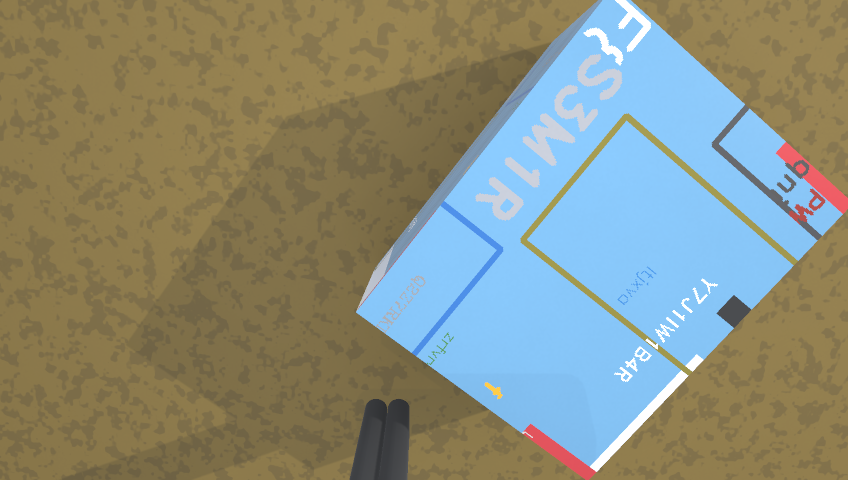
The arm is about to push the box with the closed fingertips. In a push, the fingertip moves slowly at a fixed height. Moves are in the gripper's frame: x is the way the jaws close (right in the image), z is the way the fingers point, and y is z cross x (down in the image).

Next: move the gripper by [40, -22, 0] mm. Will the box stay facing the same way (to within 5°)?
No.

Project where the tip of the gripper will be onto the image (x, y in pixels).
[521, 349]

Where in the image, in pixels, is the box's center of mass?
[568, 241]

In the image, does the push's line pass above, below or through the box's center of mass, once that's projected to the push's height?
Below it
